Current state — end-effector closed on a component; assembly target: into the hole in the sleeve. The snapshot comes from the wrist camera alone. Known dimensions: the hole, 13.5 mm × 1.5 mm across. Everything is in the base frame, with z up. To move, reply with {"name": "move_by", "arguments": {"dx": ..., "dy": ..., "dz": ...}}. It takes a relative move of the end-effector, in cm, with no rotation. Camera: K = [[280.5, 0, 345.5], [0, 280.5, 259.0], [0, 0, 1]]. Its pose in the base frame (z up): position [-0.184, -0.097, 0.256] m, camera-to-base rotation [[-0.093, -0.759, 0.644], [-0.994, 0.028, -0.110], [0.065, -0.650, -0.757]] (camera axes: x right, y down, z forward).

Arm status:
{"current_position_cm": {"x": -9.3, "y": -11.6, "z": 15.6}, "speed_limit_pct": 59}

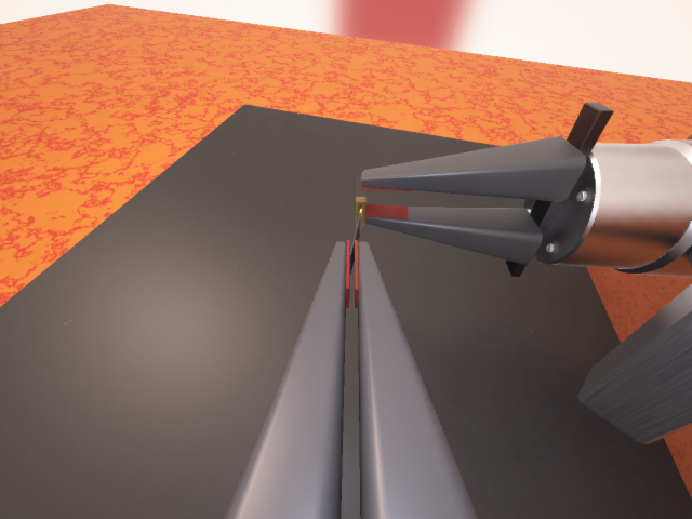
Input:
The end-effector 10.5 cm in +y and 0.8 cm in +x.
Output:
{"name": "move_by", "arguments": {"dx": 0.8, "dy": 10.5, "dz": 0.0}}
